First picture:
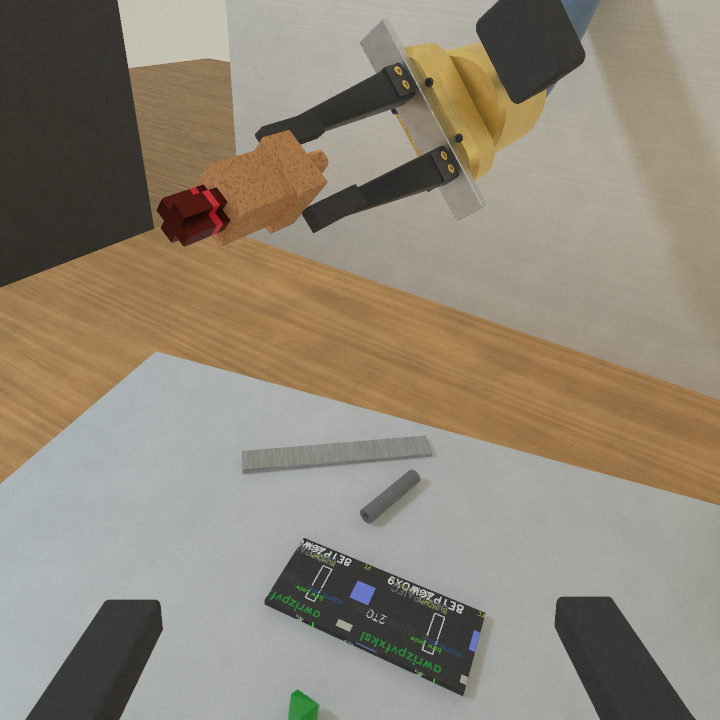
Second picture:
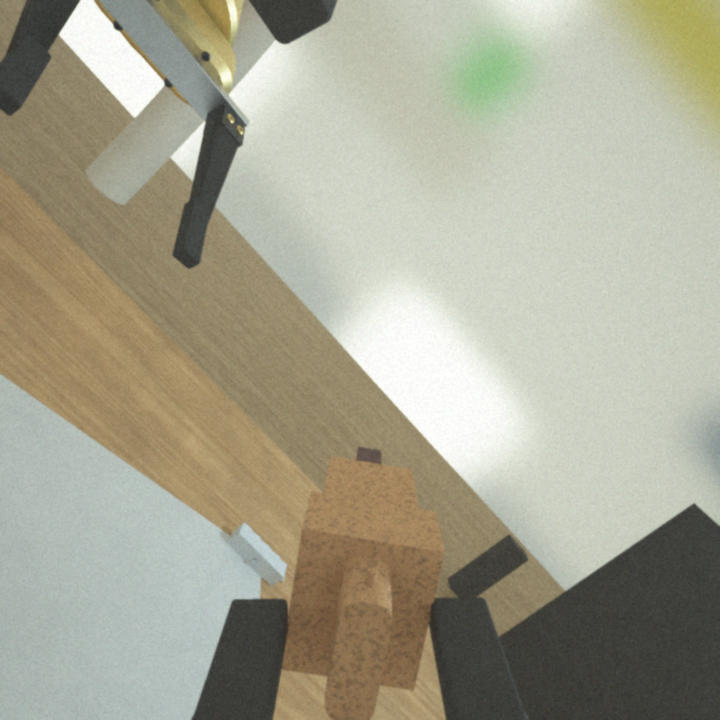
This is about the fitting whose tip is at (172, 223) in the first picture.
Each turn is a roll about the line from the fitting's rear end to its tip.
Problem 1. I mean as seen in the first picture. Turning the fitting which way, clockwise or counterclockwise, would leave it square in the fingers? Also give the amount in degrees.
clockwise, 9.7°

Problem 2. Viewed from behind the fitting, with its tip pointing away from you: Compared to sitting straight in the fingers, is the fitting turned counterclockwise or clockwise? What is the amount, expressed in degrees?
clockwise, 9.7°

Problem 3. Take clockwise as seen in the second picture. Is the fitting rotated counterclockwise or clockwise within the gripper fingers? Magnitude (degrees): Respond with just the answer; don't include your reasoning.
clockwise, 9.7°
